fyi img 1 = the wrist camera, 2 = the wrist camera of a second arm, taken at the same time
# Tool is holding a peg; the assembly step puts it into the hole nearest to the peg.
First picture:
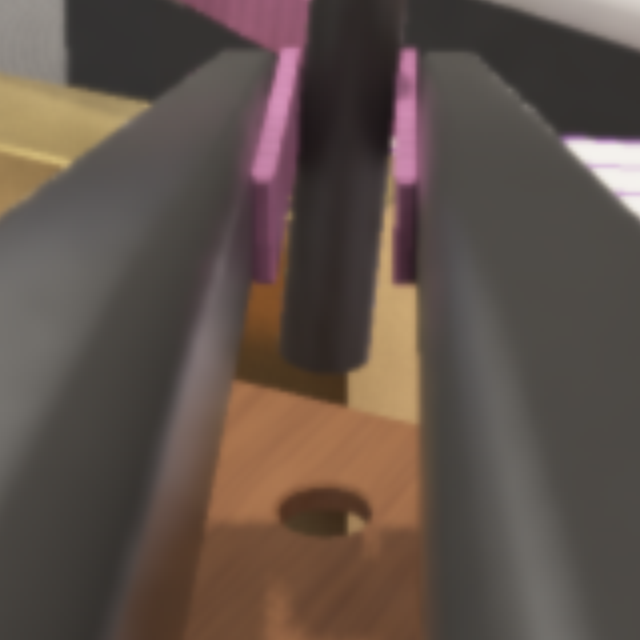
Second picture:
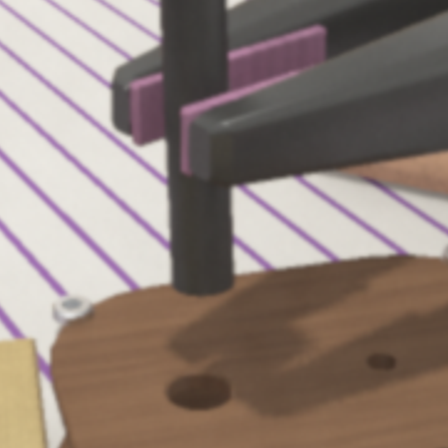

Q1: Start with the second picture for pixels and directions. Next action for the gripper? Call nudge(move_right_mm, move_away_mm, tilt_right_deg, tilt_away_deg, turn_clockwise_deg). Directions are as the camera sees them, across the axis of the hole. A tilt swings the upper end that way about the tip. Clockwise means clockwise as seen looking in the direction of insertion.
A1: nudge(-0.6, -0.5, 2, -6, 0)
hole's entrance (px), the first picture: (324, 508)
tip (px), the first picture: (323, 350)
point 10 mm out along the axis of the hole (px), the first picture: (324, 409)
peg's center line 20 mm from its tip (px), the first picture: (344, 143)
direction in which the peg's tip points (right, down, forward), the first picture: [-0.08, 0.96, 0.27]
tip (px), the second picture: (203, 282)
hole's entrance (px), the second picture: (198, 389)
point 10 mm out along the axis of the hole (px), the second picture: (198, 325)
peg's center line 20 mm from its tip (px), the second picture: (197, 136)
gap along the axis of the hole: 16.2 mm
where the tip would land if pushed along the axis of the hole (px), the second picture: (203, 387)
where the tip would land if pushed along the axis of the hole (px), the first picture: (324, 513)
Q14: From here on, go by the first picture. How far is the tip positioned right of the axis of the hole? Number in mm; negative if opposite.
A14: 0.0
